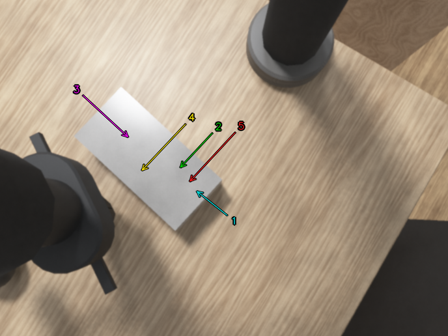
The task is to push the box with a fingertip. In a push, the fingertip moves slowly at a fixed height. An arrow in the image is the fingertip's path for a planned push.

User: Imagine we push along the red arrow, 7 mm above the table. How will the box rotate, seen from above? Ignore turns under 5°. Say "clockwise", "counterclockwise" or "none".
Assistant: clockwise
